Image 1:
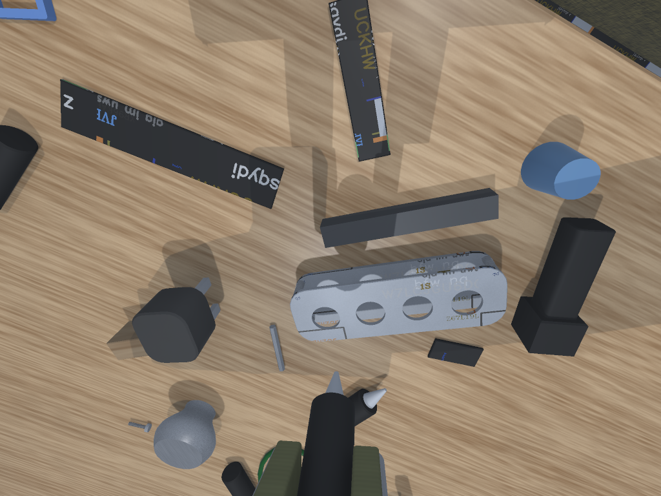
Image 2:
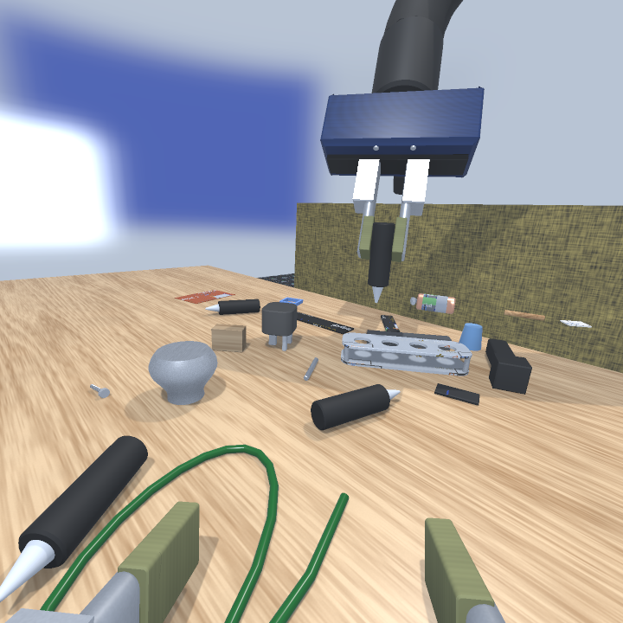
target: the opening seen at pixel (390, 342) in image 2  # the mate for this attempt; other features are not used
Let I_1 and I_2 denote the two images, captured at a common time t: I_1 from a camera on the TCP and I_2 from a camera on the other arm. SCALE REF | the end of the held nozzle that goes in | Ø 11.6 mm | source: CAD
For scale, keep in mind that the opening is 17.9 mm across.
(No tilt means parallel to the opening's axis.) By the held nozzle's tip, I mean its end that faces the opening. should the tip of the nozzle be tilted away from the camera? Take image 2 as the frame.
no
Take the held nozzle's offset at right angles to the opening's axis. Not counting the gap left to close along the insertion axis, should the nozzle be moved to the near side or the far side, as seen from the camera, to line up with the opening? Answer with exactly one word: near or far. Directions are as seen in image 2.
far
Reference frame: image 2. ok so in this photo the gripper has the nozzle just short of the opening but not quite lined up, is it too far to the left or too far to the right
too far to the left
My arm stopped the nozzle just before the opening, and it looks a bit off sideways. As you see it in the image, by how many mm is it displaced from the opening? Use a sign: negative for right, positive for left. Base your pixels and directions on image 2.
+18.2 mm
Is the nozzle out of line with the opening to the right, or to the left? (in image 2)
left
